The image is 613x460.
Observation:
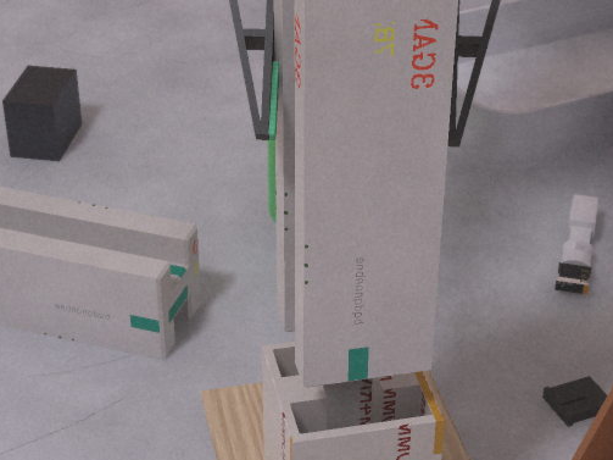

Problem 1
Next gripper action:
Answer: It's lined up and straight, so guide it straight in.
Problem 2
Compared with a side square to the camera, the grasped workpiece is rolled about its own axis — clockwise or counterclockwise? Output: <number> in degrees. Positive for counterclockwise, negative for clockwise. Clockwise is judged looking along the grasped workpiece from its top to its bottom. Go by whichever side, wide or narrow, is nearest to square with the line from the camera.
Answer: 14.9
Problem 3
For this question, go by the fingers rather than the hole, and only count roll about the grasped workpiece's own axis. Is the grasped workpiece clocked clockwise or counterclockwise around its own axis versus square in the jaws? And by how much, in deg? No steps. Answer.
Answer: Counterclockwise, 15.8 degrees
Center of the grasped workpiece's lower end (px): (352, 341)
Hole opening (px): (350, 381)
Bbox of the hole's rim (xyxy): [276, 334, 427, 432]
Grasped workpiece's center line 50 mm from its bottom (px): (355, 206)
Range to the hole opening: 44.5 cm
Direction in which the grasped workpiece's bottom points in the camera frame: [-0.01, 0.80, 0.59]
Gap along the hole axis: 16.5 mm
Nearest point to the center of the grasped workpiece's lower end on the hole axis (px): (351, 340)
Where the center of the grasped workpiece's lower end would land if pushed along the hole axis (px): (350, 382)
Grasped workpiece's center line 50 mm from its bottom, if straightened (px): (355, 207)
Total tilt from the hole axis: 0.0 degrees
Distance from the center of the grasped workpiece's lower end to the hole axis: 0.6 mm
